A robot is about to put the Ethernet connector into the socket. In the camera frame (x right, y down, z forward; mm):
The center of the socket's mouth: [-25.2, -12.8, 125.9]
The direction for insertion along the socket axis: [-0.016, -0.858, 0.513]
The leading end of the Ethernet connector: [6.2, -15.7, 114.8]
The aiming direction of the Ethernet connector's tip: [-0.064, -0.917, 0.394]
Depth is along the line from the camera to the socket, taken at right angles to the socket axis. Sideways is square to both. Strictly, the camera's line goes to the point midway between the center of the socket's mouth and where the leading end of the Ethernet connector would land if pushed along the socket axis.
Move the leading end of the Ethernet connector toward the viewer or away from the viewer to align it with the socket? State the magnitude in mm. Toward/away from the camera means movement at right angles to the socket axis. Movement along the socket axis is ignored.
14 mm away
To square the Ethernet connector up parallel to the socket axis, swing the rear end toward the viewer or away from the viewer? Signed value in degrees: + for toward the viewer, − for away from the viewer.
+7
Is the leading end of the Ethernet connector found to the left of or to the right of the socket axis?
right
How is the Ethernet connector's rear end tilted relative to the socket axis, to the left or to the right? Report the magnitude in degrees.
3 degrees right
